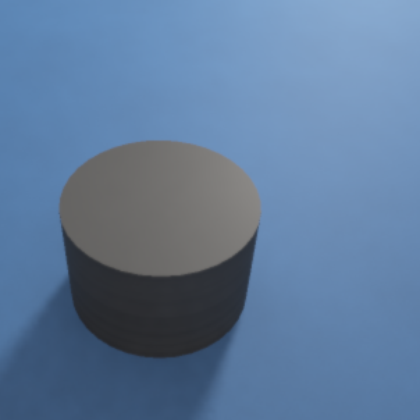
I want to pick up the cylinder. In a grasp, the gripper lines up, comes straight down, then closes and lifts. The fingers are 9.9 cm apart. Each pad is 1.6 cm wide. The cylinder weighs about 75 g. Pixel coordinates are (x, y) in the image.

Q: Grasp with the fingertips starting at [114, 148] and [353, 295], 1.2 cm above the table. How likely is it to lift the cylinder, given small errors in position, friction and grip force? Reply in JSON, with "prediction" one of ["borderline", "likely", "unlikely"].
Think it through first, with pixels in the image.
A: Way in: clear.
The fingers overlap it by 2.3 cm from their tips.
They meet a corner or a slope.
That's too steep for friction to hold.
Answer: {"prediction": "unlikely"}
